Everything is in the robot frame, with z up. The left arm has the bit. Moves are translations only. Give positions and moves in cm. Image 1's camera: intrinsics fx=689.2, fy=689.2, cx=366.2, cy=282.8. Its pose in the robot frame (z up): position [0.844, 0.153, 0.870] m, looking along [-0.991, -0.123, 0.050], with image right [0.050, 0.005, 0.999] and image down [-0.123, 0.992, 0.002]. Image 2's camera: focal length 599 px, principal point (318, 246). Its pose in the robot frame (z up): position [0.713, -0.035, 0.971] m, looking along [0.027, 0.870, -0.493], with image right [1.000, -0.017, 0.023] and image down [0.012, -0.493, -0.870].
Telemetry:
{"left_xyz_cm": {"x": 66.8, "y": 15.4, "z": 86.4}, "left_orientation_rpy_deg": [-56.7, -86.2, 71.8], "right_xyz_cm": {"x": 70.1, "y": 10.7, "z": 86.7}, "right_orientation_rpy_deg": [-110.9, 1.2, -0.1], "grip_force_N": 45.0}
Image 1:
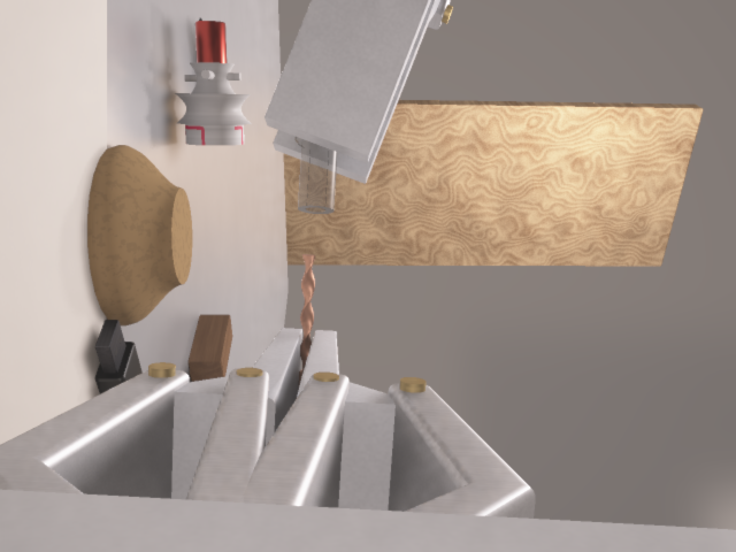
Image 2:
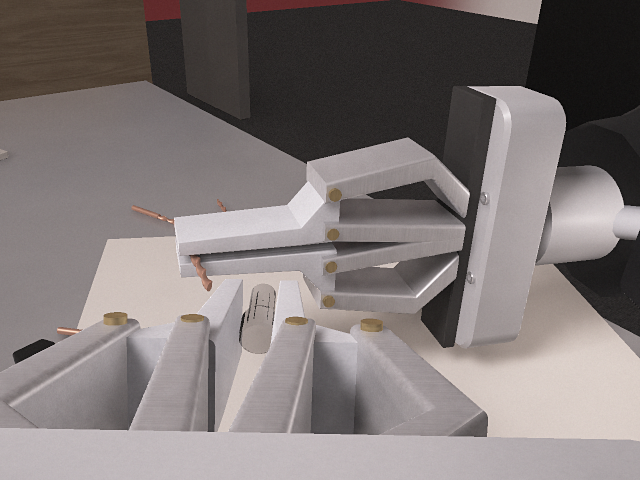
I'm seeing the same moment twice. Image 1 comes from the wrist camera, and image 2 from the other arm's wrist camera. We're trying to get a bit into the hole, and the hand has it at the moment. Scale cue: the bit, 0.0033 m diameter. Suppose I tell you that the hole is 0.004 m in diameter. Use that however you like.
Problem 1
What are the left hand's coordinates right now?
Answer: {"x": 66.8, "y": 15.4, "z": 86.4}

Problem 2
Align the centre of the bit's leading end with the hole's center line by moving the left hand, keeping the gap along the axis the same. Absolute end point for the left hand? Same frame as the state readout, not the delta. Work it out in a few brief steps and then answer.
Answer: Now at {"x": 66.8, "y": 15.4, "z": 86.4}
Move by {"x": 1.8, "y": 0.0, "z": 0.2}
x: 66.8 + 1.8 = 68.6
y: 15.4 + 0.0 = 15.4
z: 86.4 + 0.2 = 86.6
=> {"x": 68.6, "y": 15.4, "z": 86.6}
